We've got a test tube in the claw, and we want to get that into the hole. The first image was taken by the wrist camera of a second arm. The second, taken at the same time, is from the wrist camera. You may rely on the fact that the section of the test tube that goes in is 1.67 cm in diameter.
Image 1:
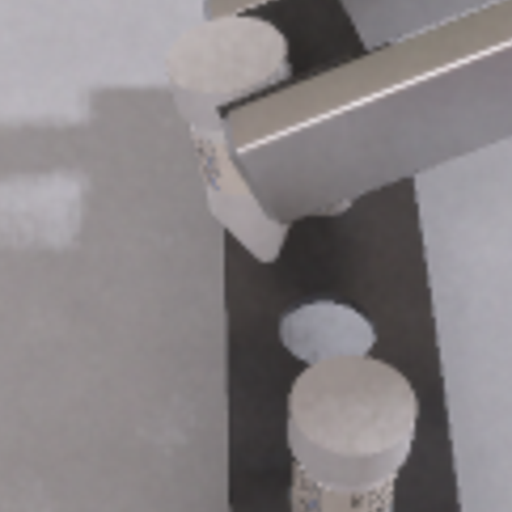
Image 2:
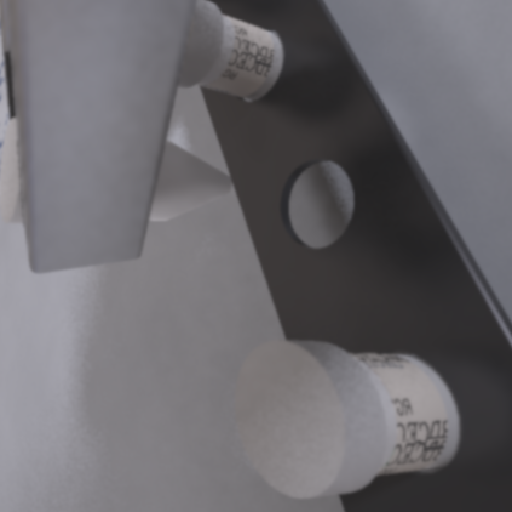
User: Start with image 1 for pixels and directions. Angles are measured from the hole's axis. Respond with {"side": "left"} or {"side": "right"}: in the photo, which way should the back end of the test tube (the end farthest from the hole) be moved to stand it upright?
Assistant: {"side": "right"}

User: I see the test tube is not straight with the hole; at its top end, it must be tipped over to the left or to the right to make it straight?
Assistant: It must be tipped to the right.

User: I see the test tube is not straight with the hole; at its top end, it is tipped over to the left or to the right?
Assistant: It is tipped to the left.

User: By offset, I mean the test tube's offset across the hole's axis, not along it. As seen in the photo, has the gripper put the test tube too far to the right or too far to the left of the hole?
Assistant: It has put it too far to the left.

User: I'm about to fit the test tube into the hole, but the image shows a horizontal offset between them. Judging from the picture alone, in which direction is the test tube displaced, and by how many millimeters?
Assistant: Left, 12 mm.

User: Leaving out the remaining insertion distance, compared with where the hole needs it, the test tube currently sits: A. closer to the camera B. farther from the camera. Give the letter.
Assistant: B

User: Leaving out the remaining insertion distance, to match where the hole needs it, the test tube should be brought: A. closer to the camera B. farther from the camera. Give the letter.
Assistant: A
